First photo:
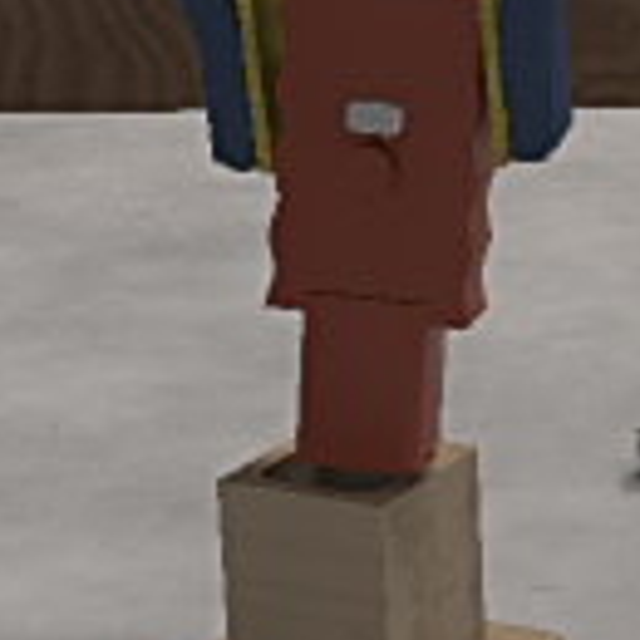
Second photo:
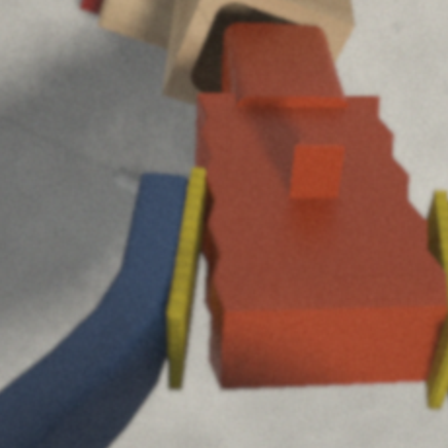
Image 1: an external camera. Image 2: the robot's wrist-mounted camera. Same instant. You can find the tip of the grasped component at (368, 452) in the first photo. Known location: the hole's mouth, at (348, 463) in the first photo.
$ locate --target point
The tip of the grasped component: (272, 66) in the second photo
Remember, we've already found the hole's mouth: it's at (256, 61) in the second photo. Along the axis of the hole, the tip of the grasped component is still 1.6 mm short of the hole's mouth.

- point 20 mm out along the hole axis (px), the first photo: (341, 324)
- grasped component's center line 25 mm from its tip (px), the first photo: (378, 275)
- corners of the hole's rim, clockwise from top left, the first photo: (249, 476), (326, 432), (446, 450), (372, 496)
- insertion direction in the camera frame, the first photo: [0.02, 0.95, 0.30]
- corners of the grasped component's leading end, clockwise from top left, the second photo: (227, 22), (323, 25), (313, 107), (222, 106)
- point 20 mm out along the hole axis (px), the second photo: (255, 131)
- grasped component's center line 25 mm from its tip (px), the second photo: (289, 149)
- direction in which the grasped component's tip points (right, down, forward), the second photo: [-0.14, -0.61, 0.78]
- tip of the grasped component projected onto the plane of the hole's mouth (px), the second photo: (272, 61)
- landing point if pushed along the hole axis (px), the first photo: (368, 463)

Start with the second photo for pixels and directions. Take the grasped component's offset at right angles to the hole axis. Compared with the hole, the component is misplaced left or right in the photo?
Right

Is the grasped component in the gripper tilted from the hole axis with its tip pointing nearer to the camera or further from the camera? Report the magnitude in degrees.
further, 4 degrees

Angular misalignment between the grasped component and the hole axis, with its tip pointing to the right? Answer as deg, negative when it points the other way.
-6

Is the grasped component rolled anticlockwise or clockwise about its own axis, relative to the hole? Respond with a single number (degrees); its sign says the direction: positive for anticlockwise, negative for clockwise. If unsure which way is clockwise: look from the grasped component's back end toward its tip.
+17

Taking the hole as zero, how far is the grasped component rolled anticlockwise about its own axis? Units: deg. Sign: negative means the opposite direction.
+17

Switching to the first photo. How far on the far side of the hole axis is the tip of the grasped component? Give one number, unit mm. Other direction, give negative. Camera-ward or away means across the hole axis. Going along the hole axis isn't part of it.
-1
